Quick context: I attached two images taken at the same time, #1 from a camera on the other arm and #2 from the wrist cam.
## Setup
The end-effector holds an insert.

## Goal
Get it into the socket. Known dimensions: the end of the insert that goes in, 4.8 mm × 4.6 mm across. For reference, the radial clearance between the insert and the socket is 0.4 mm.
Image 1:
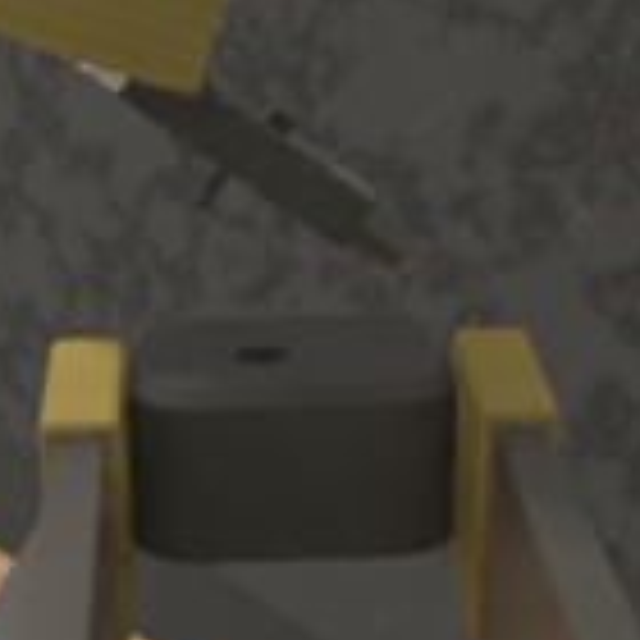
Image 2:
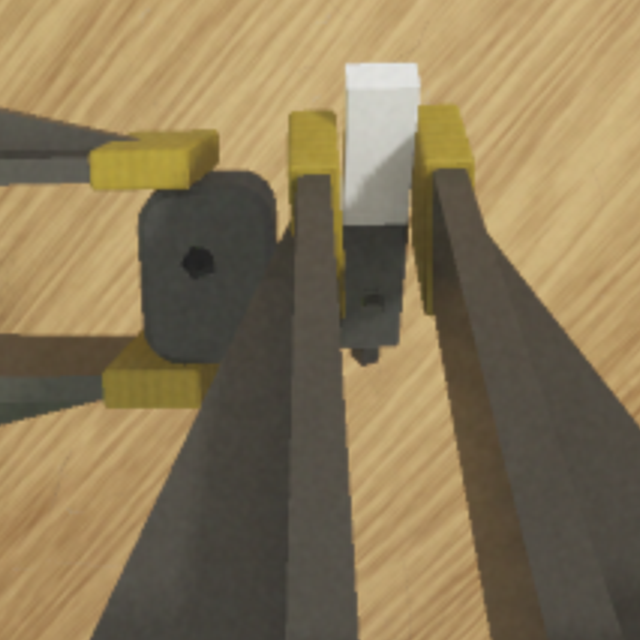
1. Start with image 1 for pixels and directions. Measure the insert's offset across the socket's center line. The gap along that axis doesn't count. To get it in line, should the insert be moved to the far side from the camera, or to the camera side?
To the camera side, 27.8 mm.
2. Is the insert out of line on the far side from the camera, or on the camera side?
On the far side from the camera, 27.8 mm.
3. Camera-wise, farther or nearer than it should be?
Farther
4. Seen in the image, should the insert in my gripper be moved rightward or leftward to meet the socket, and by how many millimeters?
Leftward, 13.8 mm
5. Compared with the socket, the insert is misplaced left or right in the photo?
Right
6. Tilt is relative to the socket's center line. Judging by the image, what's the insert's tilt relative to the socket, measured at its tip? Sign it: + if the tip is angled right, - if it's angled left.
54°
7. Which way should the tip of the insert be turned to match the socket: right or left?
Left
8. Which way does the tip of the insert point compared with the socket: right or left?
Right
